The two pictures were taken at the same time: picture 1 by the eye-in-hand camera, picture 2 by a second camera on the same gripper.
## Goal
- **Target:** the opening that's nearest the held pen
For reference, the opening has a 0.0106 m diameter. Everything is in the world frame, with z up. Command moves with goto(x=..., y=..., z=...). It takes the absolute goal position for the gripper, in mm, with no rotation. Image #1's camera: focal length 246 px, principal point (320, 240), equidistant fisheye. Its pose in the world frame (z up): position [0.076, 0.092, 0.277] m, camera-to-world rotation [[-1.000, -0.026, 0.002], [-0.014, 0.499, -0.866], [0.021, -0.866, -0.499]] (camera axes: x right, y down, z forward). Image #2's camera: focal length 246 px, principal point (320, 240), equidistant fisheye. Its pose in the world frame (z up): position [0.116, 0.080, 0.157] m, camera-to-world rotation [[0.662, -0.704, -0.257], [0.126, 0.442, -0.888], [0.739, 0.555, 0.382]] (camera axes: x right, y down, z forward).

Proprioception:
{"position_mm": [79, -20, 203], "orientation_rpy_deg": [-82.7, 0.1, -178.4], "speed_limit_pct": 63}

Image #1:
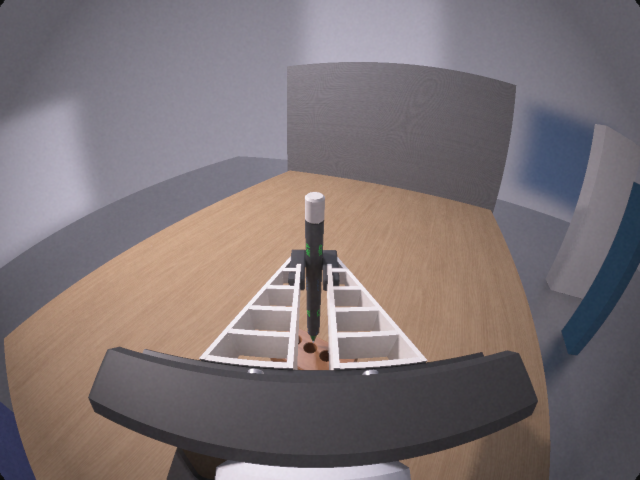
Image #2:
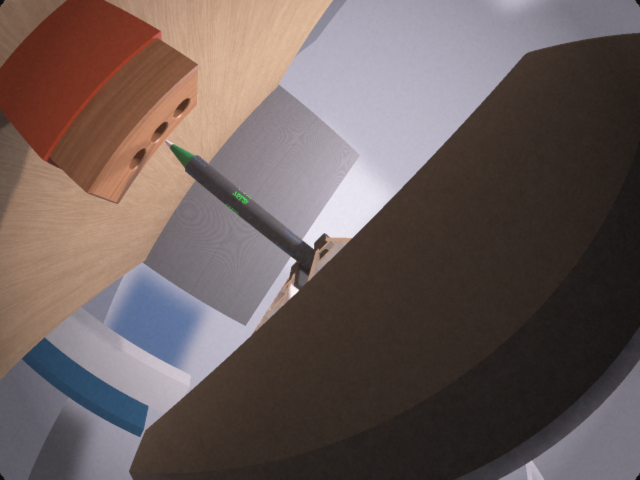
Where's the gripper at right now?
[79, -20, 203]

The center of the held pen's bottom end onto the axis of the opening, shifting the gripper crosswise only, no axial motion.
goto(x=81, y=-17, z=203)

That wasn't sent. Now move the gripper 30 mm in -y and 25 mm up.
goto(x=79, y=-50, z=228)
